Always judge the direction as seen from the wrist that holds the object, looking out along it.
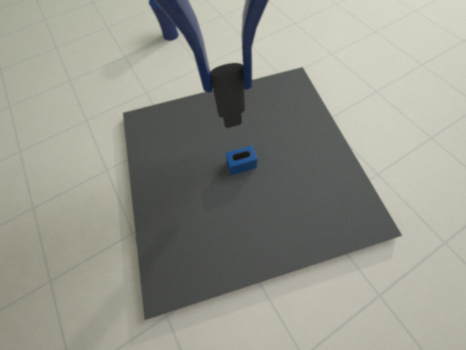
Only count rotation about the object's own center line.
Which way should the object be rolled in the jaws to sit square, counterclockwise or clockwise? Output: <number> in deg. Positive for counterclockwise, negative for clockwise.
-15
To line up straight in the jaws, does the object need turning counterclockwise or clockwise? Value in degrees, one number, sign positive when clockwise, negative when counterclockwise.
15
